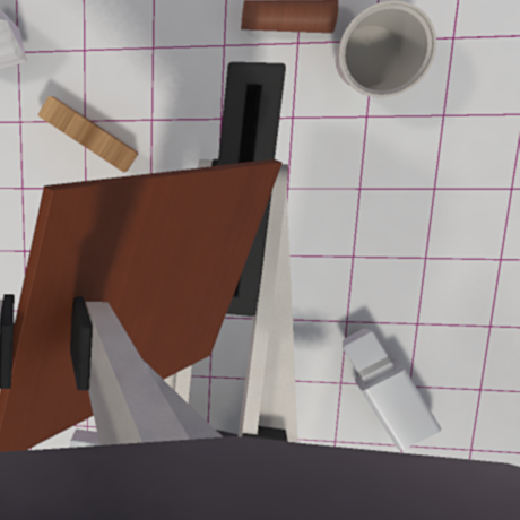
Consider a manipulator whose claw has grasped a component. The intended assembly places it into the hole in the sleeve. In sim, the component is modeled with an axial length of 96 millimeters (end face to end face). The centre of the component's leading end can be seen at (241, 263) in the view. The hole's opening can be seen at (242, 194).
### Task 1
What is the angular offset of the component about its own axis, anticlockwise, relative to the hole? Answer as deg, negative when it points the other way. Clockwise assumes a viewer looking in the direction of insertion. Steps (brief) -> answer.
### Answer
Across its leading end, its midline runs from (208, 352) to (278, 161)
Matched to the hole, that would run from (230, 362) to (252, 155)
So it's rolled about 15° clockwise
Answer: -15

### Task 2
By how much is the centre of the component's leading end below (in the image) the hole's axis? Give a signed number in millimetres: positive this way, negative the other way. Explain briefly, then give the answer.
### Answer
Leading end at (241, 263), hole at (242, 194)
Gap along the axis ≈ 16.4 mm
Pushed straight in, it lands at (240, 253)
Its miss has a component of 59.2 px toward the bottom of the picture
Scale that way ≈ 3.11 px/mm
Offset = 59.2 / 3.11 = 19.0 mm
Answer: +19.0

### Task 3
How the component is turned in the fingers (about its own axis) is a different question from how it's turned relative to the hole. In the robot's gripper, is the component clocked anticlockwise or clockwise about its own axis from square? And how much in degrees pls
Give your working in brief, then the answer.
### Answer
Across its leading end, its midline runs from (208, 352) to (278, 161)
Square in the fingers, that would run from (228, 361) to (255, 155)
So it's rolled about 13° clockwise
Answer: 13° clockwise
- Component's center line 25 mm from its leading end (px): (198, 278)
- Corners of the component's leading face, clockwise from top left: (274, 160), (282, 163), (211, 354), (204, 350)
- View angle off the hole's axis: 6°
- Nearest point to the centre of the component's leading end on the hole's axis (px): (243, 200)
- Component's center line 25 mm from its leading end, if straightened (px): (242, 282)
